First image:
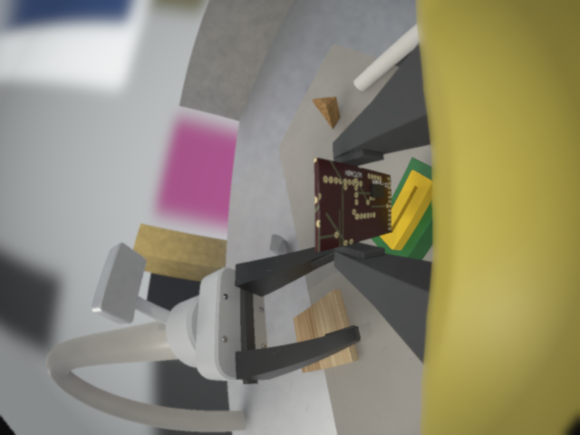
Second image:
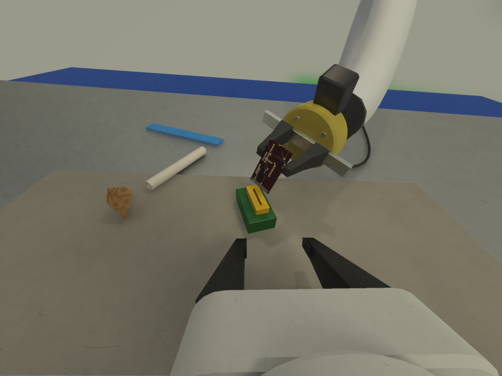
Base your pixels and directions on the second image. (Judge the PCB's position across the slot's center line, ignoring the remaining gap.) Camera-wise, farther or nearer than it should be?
Farther
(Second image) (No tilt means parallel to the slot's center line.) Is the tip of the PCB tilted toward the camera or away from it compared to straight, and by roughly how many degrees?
Toward the camera, 7°
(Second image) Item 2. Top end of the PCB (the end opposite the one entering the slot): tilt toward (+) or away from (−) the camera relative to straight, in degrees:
-7°
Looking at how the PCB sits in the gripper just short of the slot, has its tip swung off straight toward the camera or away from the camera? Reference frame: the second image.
Its tip has swung 7° toward the camera.
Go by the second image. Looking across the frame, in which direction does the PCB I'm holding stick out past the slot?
To the right.
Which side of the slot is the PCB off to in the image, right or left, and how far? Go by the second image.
Right, 1 mm
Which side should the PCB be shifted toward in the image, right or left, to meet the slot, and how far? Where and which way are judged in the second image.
Left, 1 mm
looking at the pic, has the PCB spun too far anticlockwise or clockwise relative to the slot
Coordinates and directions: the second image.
anticlockwise
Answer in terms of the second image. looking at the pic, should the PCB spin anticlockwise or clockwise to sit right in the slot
clockwise
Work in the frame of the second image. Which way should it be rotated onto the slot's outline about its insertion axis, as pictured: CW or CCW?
CW
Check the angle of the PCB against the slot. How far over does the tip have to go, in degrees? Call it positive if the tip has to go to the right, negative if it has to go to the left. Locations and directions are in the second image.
+20°
